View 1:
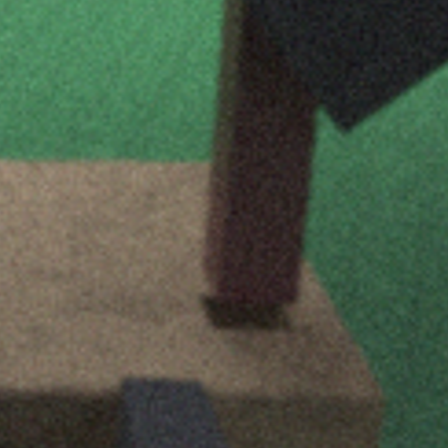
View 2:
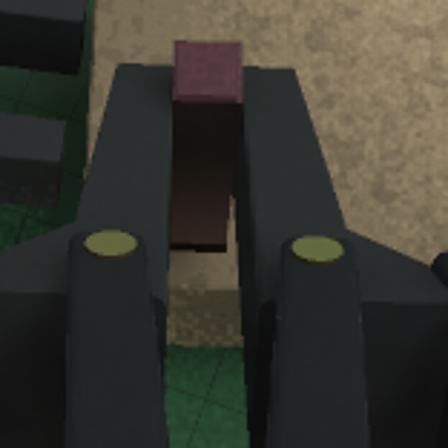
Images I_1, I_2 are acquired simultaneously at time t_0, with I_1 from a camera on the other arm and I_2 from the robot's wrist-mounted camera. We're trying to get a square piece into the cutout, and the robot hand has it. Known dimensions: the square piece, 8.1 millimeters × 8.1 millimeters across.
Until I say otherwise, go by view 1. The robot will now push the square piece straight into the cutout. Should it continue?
Yes. It's lined up and straight, so slide it straight in.
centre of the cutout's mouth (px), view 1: (246, 312)
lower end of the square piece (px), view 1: (248, 290)
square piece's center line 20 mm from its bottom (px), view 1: (267, 95)
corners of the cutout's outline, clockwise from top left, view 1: (197, 294), (278, 295), (296, 331), (212, 329)
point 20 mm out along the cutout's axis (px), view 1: (265, 119)
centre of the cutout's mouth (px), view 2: (198, 225)
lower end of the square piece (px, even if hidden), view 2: (198, 219)
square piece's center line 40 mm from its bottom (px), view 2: (207, 87)
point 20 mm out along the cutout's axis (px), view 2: (201, 167)
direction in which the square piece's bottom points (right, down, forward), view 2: [0.06, 0.37, 0.93]
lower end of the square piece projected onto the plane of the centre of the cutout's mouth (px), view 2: (198, 225)
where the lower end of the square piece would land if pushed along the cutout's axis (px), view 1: (246, 312)
